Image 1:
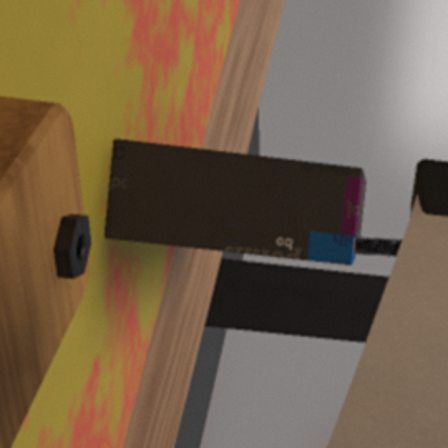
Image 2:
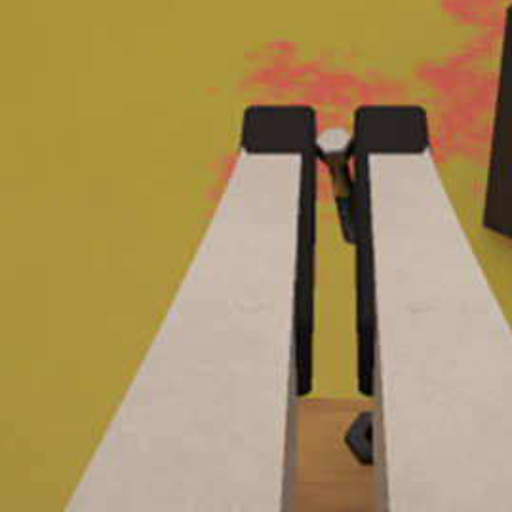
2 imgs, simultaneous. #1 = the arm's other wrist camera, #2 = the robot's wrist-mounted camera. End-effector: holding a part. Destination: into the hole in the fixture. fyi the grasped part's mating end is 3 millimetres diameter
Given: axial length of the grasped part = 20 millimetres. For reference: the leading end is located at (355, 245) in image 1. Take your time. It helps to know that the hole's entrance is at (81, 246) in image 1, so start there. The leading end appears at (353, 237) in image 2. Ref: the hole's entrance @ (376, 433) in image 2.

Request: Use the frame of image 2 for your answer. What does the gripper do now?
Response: Tilt the part's back end 8° right and 7° away from the camera, pivoting on its leading end. Shift the part 4.5 mm right and 2.2 mm towards the camera. Then push it straight in.
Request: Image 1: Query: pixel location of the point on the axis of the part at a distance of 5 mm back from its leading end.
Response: (386, 247)
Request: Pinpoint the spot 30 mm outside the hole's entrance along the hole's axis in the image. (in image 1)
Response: (277, 268)
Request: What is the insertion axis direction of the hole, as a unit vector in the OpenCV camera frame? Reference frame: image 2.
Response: [0.00, 0.78, 0.62]
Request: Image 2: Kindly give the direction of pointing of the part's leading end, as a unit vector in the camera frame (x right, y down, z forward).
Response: [0.15, 0.70, 0.70]
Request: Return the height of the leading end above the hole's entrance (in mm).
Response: 41.6 mm
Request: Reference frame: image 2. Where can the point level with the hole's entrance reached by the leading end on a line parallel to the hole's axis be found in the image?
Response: (350, 422)
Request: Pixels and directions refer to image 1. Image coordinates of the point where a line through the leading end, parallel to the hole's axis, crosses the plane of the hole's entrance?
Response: (83, 214)
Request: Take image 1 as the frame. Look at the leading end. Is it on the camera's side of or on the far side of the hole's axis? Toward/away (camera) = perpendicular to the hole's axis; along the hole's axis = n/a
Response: camera's side
